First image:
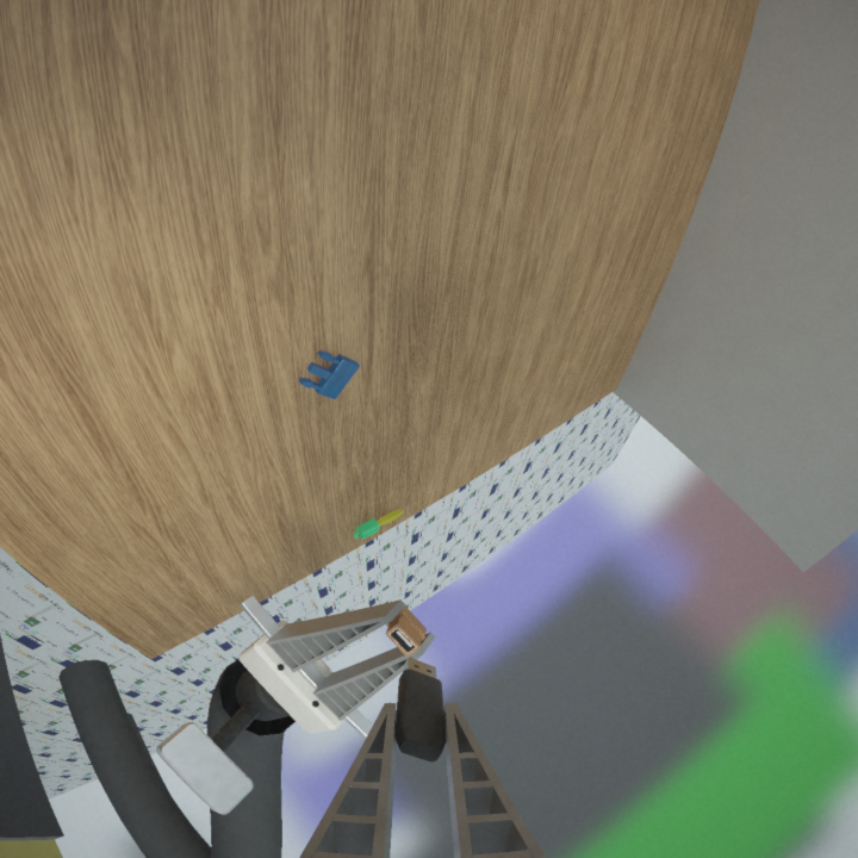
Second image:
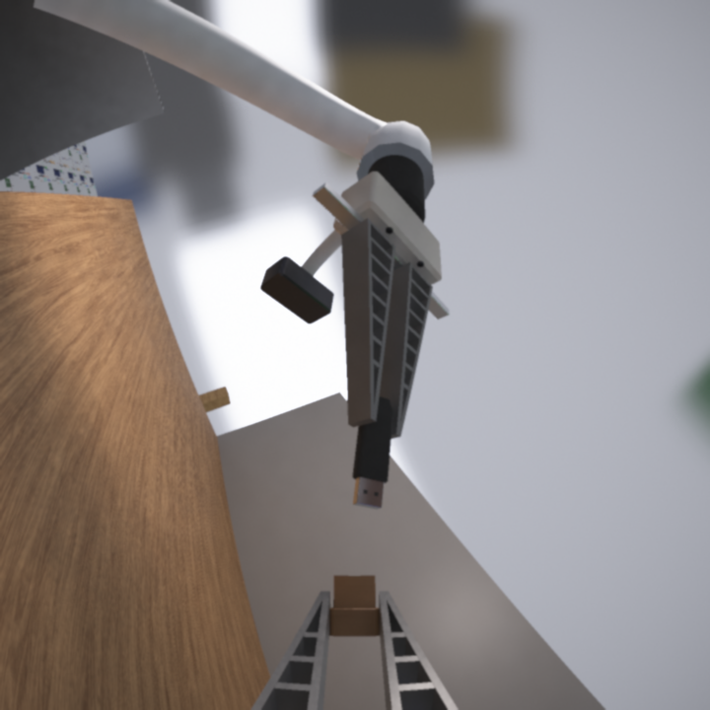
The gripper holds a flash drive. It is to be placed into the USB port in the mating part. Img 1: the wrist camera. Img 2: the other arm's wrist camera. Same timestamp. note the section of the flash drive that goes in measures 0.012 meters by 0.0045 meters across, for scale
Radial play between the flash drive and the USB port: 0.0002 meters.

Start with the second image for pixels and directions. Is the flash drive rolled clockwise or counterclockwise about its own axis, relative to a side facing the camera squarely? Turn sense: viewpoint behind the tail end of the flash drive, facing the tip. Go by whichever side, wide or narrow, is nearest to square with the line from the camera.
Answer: counterclockwise
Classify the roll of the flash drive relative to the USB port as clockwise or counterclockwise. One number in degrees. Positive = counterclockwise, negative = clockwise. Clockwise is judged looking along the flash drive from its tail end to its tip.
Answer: 24
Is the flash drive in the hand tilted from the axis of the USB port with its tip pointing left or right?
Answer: left
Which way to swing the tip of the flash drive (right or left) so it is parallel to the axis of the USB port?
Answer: right
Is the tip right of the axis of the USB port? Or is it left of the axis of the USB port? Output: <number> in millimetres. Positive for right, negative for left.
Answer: 5.3
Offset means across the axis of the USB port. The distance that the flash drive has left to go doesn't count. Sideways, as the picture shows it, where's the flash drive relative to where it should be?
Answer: Too far right
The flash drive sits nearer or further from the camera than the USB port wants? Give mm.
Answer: Further, 8.8 mm.
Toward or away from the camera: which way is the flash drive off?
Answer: Away from the camera
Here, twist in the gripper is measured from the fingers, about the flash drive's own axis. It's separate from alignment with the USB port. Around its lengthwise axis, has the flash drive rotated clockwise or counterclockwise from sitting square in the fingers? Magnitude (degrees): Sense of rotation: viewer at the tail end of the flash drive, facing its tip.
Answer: clockwise, 25 degrees
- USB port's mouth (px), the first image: (402, 640)
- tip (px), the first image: (420, 666)
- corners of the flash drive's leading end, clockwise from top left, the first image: (408, 656), (436, 667), (431, 675), (403, 665)
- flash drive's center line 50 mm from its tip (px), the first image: (420, 744)
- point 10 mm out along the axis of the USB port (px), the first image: (400, 648)
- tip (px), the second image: (367, 506)
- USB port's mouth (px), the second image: (354, 576)
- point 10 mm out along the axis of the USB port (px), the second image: (354, 551)
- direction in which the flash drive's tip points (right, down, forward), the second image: [-0.11, 0.81, -0.57]
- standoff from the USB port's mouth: 30.9 mm
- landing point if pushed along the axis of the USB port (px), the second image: (368, 577)
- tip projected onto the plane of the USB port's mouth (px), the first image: (424, 638)
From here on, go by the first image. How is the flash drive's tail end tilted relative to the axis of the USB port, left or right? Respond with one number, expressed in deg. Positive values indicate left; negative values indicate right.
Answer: -5
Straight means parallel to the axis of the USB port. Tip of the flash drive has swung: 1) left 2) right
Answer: 1
